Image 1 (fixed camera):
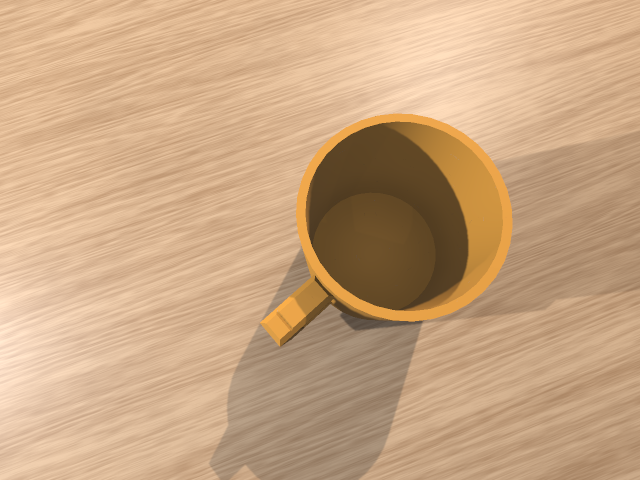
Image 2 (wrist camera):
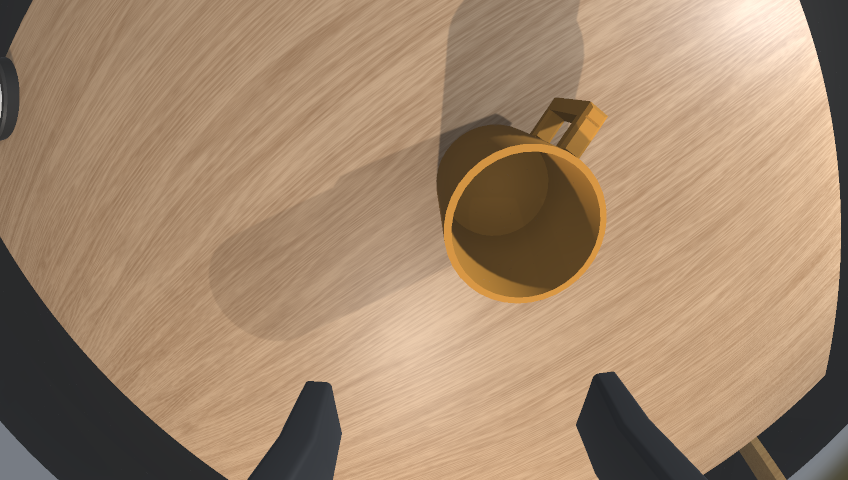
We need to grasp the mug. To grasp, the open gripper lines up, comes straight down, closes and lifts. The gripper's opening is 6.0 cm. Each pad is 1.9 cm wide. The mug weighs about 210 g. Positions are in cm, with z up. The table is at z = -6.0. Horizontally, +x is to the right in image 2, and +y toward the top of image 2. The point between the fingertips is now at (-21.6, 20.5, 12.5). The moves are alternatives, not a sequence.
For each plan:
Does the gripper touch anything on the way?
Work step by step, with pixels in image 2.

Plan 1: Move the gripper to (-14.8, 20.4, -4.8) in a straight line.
Path of the gripper's tip: (464, 412) to (538, 201)
Height above the table: 18.5 cm to 1.2 cm
After 10.6 cm, a finger hits the mug at (589, 263).
Answer: Yes

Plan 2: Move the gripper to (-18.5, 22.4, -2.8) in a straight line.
Path of the gripper's tip: (464, 412) to (490, 177)
Height above the table: 18.5 cm to 3.2 cm
After 13.9 cm, a finger hits the mug at (594, 192).
Answer: Yes

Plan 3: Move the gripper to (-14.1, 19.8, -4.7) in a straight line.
Path of the gripper's tip: (464, 412) to (548, 211)
Height above the table: 18.5 cm to 1.3 cm
After 10.9 cm, a finger hits the mug at (603, 234).
Answer: Yes
